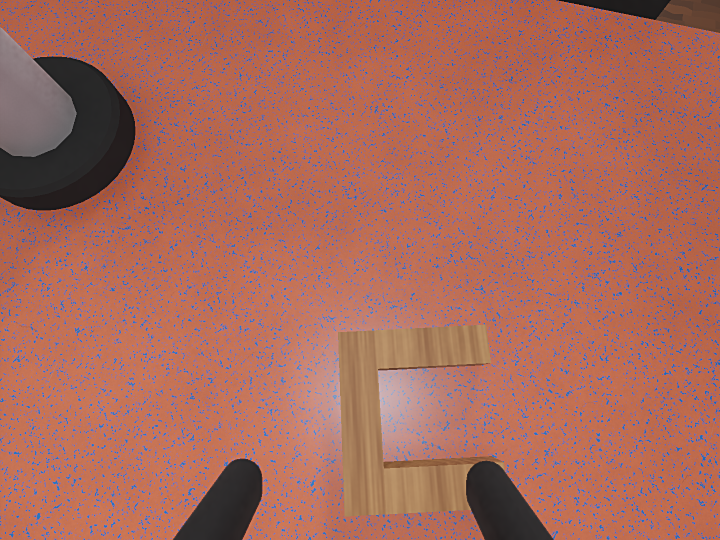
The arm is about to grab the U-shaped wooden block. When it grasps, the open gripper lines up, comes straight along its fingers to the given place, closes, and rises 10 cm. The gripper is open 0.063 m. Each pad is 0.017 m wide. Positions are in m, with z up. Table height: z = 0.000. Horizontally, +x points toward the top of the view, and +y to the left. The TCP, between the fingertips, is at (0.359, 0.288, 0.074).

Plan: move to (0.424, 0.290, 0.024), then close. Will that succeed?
No
